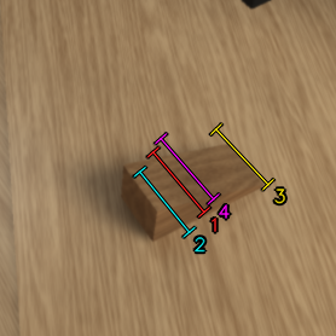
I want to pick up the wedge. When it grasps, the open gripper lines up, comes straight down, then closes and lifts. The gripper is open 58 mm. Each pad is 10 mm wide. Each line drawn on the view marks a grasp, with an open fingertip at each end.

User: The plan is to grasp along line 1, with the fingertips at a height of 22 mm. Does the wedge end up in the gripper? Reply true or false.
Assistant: true
